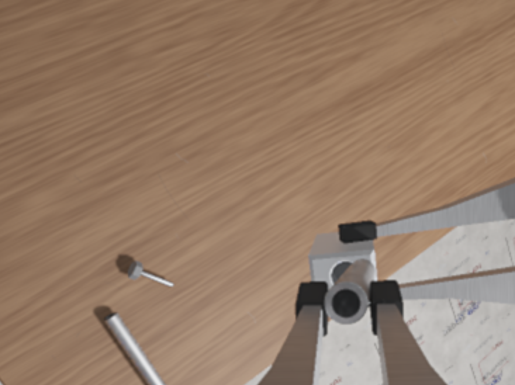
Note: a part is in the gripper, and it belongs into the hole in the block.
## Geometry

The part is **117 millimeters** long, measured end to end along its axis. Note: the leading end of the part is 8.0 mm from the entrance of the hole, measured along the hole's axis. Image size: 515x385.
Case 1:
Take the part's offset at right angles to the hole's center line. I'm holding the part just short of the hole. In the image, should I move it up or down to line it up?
down
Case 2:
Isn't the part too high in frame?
Yes
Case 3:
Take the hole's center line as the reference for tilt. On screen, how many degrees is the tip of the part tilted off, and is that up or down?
9°, down
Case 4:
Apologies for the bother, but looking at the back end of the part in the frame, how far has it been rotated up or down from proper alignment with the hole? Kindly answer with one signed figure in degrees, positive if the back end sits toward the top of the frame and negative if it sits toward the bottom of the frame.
+9°
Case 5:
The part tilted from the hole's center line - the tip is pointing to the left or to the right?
right
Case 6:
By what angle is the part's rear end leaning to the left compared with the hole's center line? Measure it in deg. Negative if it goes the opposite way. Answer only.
3
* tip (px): [362, 271]
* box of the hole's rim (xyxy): [330, 261, 361, 290]
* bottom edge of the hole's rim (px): [345, 290]
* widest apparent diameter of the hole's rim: 30 px
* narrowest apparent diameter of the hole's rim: 29 px
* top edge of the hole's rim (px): [345, 261]
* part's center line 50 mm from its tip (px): [357, 281]
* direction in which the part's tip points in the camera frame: [0.06, -0.12, 0.99]
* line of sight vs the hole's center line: 14°
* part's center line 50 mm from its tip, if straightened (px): [362, 300]
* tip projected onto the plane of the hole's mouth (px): [362, 268]
